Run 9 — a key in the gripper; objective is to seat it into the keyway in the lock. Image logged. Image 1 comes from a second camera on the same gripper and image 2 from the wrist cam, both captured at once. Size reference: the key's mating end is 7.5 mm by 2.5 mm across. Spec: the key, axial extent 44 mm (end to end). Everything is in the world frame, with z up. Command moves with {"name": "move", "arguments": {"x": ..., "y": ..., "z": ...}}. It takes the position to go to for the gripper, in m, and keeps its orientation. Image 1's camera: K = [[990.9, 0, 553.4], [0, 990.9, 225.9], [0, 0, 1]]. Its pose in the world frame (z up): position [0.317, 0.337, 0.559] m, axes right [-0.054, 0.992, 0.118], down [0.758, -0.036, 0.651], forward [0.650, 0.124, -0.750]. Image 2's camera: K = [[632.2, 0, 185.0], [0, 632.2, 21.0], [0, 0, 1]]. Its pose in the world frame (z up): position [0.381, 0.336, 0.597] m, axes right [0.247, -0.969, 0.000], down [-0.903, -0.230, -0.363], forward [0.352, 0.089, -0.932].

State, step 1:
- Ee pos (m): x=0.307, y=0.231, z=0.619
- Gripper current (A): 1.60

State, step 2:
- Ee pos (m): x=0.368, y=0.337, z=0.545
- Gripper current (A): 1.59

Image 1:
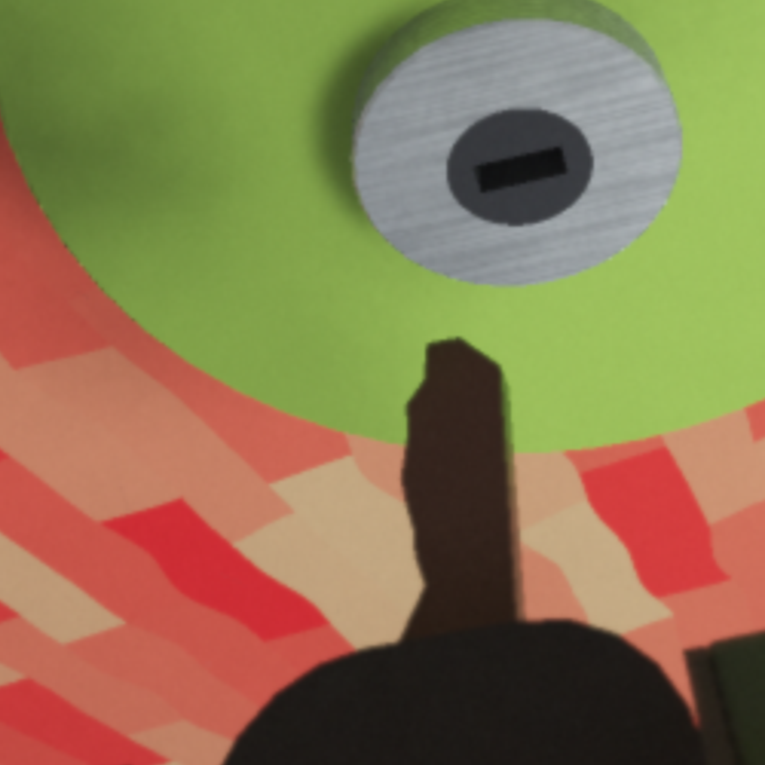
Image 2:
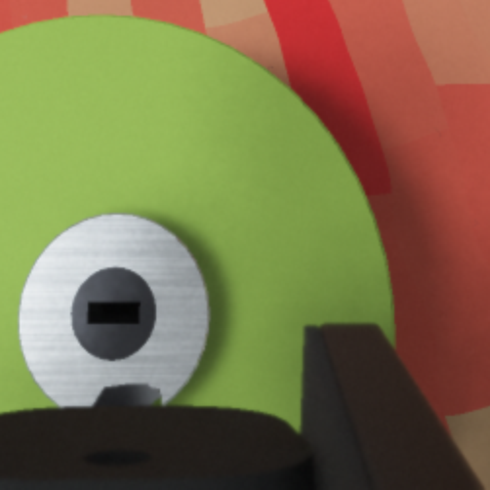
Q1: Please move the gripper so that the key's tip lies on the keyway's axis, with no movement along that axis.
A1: {"name": "move", "arguments": {"x": 0.373, "y": 0.344, "z": 0.545}}
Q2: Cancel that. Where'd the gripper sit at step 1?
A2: x=0.307, y=0.231, z=0.619
